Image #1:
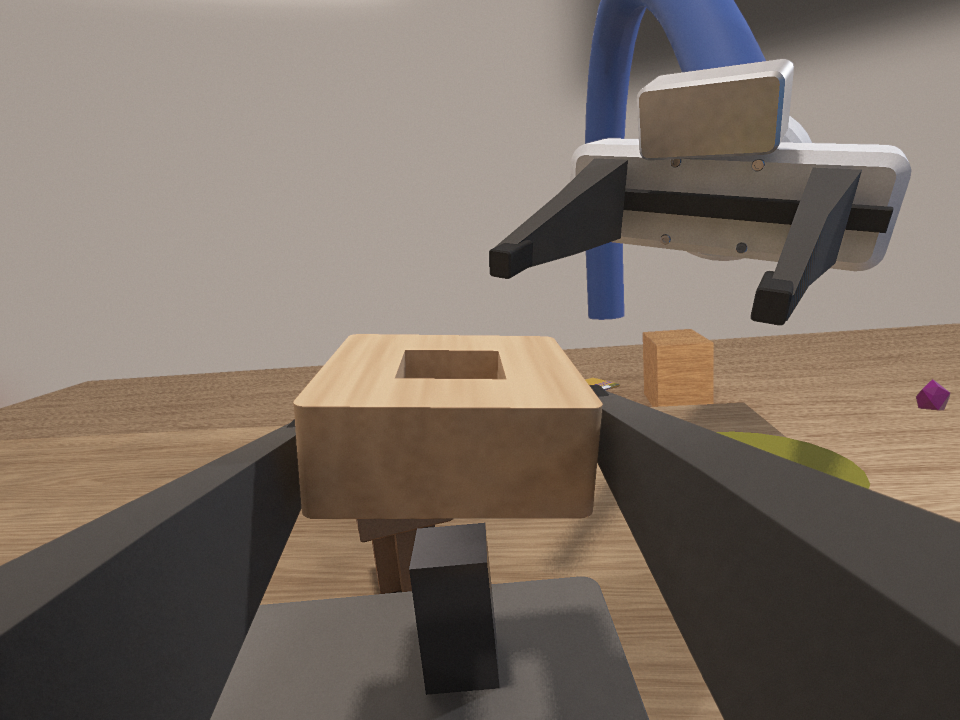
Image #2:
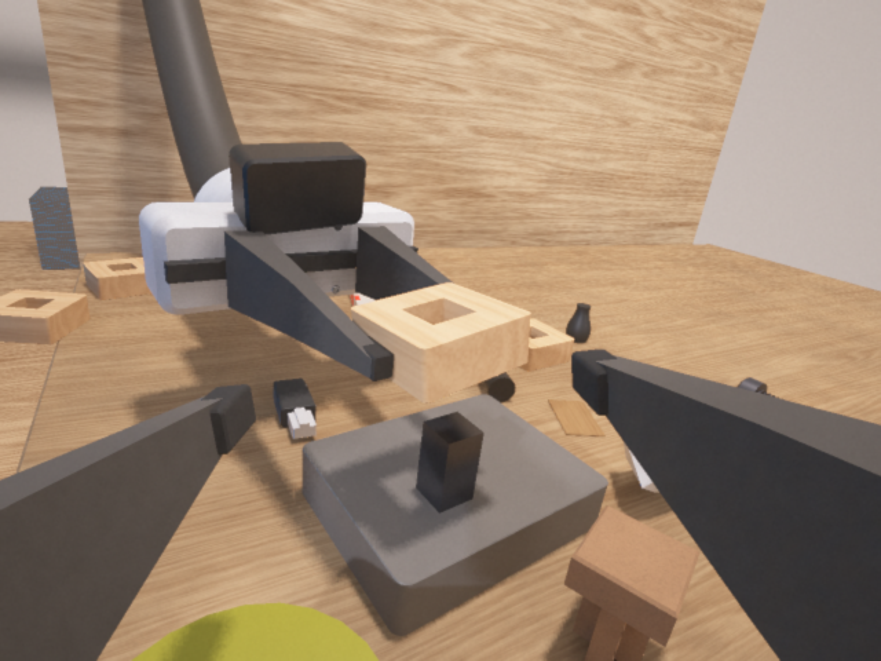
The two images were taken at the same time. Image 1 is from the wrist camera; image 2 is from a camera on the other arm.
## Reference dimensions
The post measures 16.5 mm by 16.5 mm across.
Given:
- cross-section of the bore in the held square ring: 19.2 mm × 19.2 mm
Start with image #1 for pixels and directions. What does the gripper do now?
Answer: Swing the held square ring's upper end 6° to the left and 4° away from the viewer, pivoting on its lower end. Move the held square ring 2.3 mm to the left and 9.5 mm away from the viewer. Then slide it straight on.
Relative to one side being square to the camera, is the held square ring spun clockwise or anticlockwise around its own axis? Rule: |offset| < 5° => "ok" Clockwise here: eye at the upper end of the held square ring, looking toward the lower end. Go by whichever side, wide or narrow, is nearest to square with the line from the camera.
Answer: ok
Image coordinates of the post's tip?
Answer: [449, 544]
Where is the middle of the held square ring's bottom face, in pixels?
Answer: [450, 454]
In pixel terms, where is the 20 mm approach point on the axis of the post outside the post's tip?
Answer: [440, 461]
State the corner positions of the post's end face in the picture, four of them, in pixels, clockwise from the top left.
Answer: [417, 528], [485, 522], [487, 562], [409, 569]
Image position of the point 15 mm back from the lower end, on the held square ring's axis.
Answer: [451, 382]
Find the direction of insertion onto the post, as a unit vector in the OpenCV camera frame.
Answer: [0.09, 0.97, 0.21]
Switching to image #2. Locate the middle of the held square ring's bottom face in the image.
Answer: [439, 358]
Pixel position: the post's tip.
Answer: [453, 426]
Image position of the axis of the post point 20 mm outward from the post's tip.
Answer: [460, 380]
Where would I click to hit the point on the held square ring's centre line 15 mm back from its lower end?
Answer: [439, 320]
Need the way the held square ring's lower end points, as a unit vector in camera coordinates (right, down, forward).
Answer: [0.02, 0.92, 0.39]
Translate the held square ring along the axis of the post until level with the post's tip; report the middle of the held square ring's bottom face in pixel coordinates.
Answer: [432, 416]
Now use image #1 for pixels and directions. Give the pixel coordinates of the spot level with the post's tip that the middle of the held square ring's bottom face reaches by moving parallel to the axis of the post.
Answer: [463, 567]
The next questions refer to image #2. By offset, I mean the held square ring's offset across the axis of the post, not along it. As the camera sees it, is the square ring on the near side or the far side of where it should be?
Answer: the far side
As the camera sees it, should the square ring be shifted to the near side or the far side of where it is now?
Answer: the near side
